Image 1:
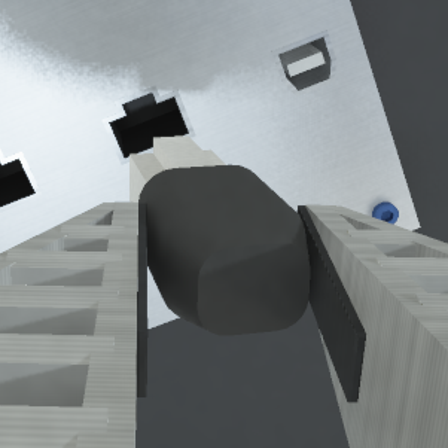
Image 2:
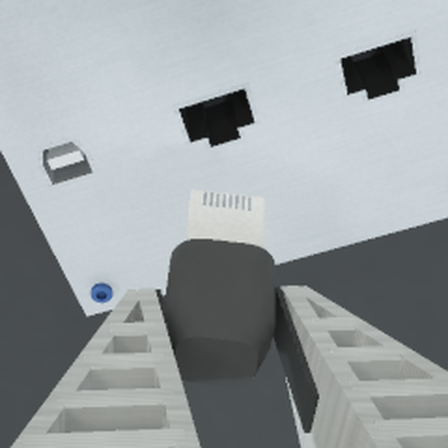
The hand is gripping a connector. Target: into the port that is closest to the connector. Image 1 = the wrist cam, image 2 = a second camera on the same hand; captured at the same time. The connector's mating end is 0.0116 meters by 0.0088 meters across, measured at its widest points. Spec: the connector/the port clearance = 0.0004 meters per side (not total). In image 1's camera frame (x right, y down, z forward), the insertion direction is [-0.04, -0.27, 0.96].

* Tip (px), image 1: [170, 174]
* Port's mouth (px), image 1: [149, 127]
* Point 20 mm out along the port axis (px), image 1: [160, 171]
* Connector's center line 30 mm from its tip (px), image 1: [242, 273]
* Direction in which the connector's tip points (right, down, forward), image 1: [-0.17, -0.21, 0.96]
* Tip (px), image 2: [225, 209]
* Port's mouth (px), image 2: [217, 115]
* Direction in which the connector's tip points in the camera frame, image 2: [0.09, -0.68, 0.72]
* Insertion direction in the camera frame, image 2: [-0.04, -0.65, 0.76]
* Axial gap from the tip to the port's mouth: 26.4 mm
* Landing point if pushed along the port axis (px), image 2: [212, 126]
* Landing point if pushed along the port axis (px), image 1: [153, 116]
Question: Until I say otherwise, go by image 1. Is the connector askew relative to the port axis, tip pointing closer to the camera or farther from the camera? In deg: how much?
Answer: Farther, 1°
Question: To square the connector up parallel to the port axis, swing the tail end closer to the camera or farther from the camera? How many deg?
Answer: Farther, 1°
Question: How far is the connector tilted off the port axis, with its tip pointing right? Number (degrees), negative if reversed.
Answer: -8
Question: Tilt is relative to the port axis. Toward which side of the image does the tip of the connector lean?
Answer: Left
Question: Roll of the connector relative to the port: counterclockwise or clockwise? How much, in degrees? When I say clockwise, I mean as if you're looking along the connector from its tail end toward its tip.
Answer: Clockwise, 22°
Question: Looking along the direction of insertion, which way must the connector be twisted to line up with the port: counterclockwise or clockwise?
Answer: counterclockwise
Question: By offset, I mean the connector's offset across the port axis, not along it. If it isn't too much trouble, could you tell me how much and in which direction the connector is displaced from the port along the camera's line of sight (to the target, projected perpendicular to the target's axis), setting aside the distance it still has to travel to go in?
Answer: 1.9 mm toward the camera
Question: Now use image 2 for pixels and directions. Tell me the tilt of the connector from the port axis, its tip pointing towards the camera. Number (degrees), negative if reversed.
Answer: 1
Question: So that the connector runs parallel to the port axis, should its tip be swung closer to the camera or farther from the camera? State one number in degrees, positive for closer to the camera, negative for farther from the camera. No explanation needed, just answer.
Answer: -1
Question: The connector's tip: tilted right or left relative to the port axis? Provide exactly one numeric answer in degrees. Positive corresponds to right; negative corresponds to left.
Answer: 8
